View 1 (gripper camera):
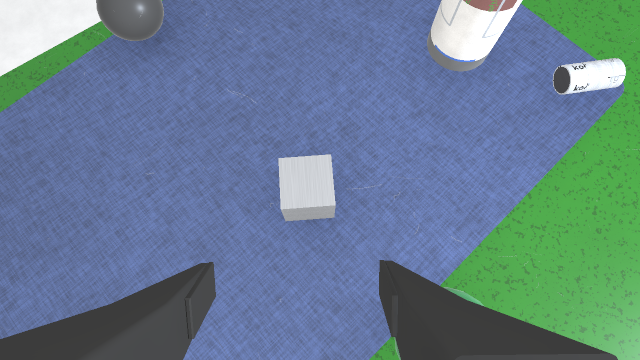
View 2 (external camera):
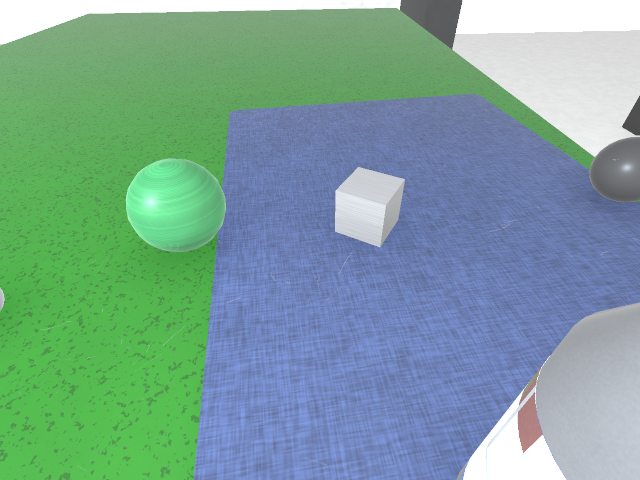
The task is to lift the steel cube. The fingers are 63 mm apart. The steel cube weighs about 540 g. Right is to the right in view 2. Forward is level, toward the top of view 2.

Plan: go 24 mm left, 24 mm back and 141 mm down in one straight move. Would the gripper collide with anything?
Yes.
